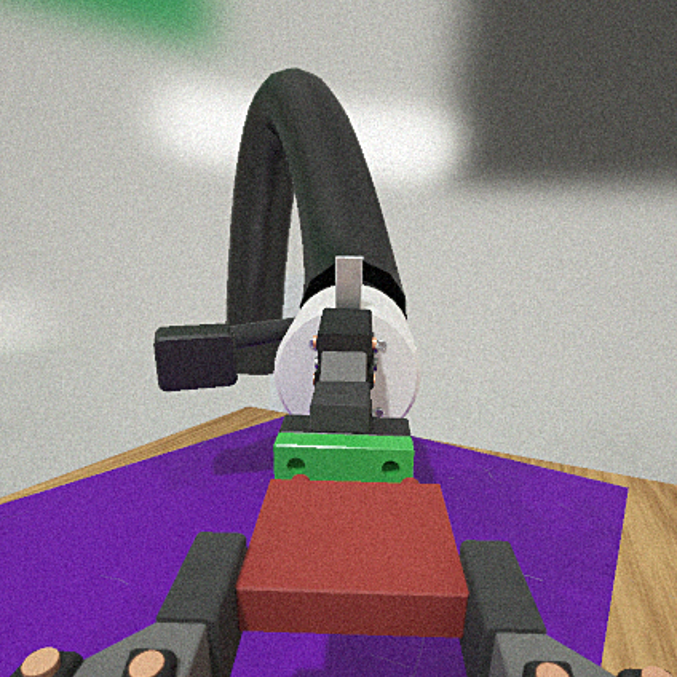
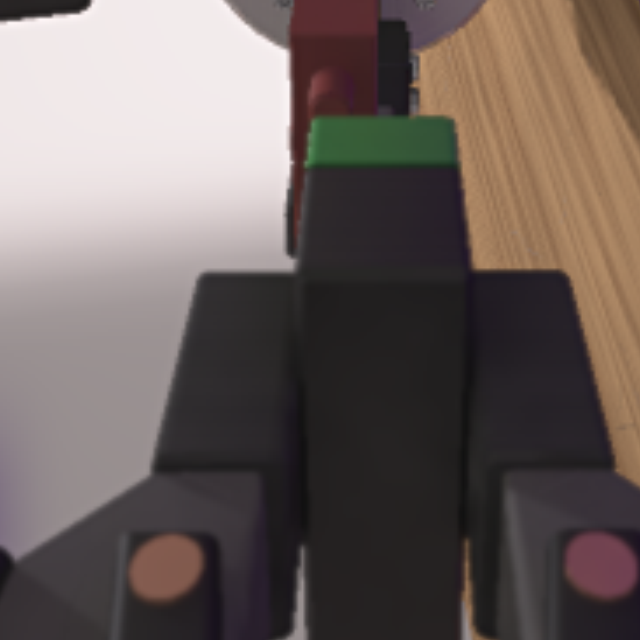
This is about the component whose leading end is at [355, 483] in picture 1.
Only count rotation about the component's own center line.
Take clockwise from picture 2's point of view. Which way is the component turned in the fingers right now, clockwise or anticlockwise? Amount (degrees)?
0.0°
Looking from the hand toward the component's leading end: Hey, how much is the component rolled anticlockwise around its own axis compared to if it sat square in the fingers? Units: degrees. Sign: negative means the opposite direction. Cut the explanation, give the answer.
0.0
